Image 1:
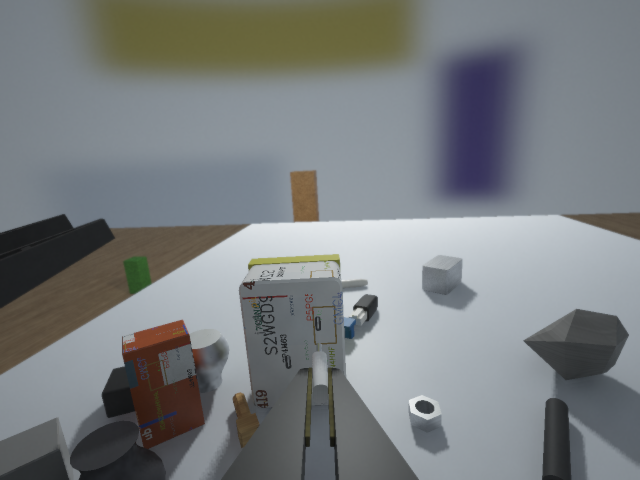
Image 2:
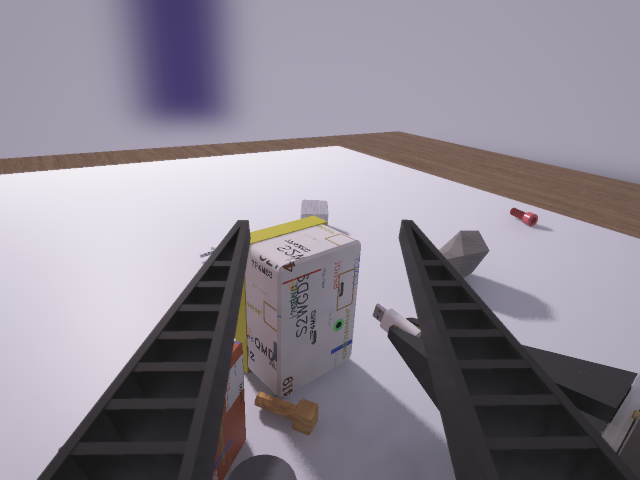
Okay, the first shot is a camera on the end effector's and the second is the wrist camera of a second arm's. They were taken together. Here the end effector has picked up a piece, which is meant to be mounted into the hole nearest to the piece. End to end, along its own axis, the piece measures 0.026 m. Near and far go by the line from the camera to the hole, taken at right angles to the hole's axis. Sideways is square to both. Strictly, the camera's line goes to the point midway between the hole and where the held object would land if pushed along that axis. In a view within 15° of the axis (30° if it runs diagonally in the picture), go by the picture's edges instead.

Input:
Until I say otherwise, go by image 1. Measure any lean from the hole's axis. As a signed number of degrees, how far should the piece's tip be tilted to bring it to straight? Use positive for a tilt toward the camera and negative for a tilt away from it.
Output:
-10°
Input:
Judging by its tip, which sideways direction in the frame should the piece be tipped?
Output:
Right
